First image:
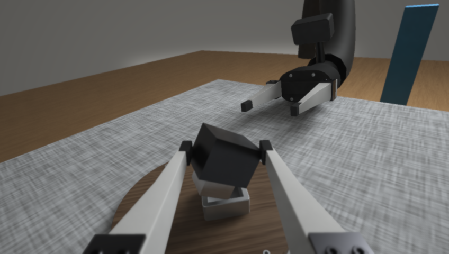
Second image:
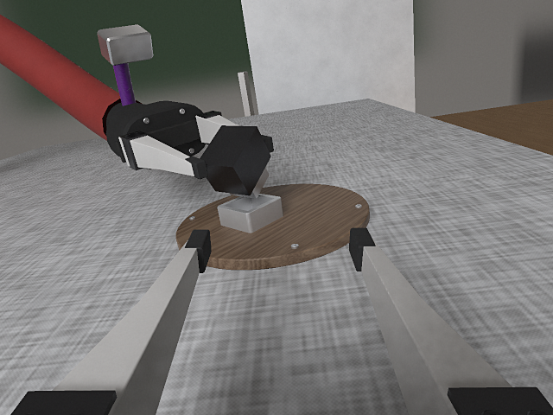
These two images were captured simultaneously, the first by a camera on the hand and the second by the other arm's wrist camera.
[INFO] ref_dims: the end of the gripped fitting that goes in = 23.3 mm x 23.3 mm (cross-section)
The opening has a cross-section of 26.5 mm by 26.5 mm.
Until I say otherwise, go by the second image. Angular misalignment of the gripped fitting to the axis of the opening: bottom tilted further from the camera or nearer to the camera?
further
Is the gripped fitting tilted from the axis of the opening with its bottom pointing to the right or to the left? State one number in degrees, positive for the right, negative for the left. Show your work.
Bottom at (250, 185)
30 mm back along its center line: (234, 158)
If it were straight, that would be at (243, 146)
The difference has a component of 10.9 px to the left
At about 1.4 px/mm, that's 10.9 / 1.4 = 7.8 mm
Its upper end leans asin(7.8 / 30) = 15° that way, so its bottom points to the right
Answer: 15
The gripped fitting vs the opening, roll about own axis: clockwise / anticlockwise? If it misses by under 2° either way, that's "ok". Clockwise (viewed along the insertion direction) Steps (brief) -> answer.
Across its bottom, its midline runs from (244, 196) to (256, 174)
Matched to the opening, that would run from (241, 196) to (258, 175)
So it's rolled about 12° anticlockwise
Answer: anticlockwise
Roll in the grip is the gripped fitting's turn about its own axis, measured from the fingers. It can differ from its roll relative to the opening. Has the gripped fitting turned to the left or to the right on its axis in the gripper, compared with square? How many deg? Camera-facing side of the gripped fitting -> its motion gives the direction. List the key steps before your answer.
Across its bottom, its midline runs from (244, 196) to (256, 174)
Square in the fingers, that would run from (239, 195) to (260, 176)
So it's rolled about 24° to the right
Answer: right, 24°
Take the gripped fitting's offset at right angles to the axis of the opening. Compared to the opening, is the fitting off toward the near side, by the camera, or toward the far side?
Toward the far side, 13.6 mm.
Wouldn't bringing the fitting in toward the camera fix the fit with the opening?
Yes
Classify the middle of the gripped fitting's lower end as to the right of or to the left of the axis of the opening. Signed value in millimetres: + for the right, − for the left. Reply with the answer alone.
3.2
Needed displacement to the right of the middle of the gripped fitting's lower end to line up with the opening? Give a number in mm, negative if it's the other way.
-3.2
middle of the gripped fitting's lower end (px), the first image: (209, 188)
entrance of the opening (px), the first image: (223, 186)
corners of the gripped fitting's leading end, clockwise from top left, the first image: (191, 178), (217, 182), (227, 199), (199, 195)
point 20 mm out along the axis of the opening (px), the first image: (221, 166)
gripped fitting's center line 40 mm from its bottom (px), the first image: (231, 140)
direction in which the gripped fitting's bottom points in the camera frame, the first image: [-0.40, 0.90, 0.17]
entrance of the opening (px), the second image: (248, 201)
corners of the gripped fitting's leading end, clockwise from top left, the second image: (244, 173), (268, 175), (256, 198), (232, 195)
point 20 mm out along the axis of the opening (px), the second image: (244, 175)
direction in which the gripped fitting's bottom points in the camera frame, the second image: [0.32, 0.60, 0.73]
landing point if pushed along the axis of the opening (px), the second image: (252, 195)
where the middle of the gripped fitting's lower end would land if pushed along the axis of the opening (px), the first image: (210, 196)
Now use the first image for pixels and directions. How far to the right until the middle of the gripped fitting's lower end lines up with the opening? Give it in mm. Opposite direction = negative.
10.8
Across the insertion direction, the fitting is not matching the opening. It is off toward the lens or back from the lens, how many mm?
Toward the lens, 8.7 mm.
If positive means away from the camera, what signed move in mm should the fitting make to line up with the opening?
+8.7 mm
